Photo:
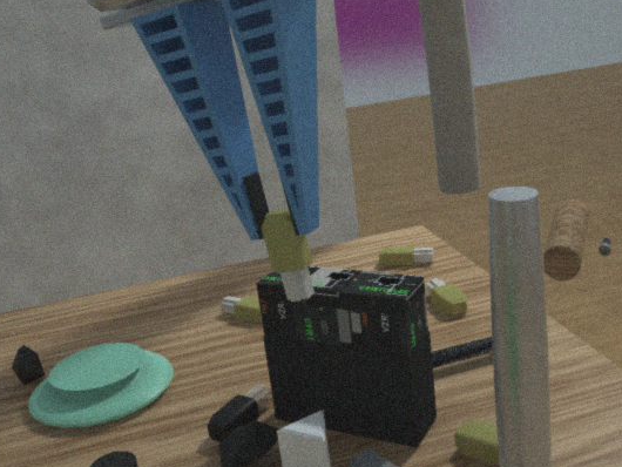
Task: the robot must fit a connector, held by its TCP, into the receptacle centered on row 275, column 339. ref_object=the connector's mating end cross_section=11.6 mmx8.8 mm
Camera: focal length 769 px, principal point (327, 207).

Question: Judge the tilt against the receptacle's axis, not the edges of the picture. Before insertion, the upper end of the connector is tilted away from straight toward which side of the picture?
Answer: Left
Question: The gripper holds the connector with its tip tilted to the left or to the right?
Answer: The tip is tilted to the right.
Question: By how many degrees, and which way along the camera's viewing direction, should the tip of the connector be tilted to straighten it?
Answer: 6° away from the camera
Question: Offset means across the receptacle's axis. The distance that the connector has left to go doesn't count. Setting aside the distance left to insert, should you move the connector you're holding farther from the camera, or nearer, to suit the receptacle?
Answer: Farther
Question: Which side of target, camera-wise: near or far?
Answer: Near.
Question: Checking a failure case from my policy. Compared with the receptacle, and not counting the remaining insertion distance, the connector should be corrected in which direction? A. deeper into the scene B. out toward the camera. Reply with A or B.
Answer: A
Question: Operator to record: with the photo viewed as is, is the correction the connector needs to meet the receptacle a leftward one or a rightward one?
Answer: Rightward
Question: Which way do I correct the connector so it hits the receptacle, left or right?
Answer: right
